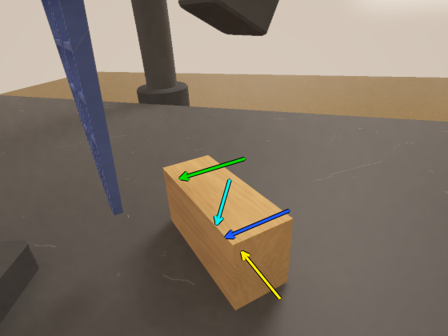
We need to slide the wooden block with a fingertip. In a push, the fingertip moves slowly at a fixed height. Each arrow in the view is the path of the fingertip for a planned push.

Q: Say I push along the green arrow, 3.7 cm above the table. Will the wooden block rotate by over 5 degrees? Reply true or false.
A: true
